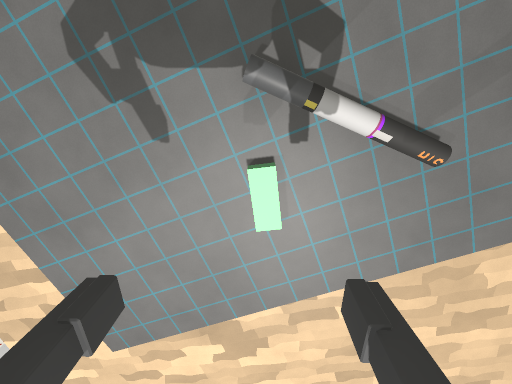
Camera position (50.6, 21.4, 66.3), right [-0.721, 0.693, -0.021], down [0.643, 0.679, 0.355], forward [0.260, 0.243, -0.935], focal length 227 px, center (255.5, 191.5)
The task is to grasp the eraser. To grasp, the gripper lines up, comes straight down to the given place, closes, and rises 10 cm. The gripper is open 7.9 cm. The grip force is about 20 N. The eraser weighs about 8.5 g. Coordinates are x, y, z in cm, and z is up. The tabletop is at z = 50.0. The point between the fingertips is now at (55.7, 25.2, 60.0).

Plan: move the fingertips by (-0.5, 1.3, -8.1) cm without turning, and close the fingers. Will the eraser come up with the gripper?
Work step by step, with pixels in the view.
Open fingertips: (207, 209) and (320, 211)
Their height above the table: 1.9 cm
Way in: clear.
Between the pads: nothing. They close 0.8 cm short of it.
Answer: No.
